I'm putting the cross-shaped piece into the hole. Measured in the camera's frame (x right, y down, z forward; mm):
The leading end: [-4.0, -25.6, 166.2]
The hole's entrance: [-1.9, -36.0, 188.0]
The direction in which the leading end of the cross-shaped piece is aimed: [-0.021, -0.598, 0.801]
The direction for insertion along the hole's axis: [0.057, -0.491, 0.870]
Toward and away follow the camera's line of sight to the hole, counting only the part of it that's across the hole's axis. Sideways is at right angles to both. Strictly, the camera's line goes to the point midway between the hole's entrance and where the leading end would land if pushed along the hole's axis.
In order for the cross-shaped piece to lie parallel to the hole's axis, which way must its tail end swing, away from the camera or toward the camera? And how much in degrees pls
6° toward
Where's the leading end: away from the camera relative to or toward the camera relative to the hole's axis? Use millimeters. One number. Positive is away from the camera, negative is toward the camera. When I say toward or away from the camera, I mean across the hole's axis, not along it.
-1.5
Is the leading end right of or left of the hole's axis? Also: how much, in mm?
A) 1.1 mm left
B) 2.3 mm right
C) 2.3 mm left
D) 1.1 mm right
A
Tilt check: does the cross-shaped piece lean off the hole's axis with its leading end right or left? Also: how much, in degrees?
6° left
